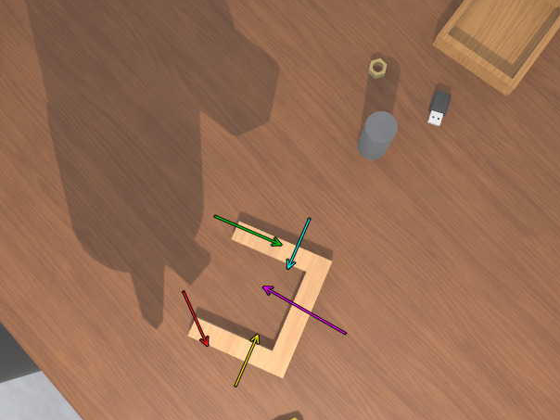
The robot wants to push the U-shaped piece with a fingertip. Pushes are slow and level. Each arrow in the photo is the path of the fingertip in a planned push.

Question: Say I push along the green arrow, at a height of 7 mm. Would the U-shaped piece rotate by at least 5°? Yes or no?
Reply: Yes
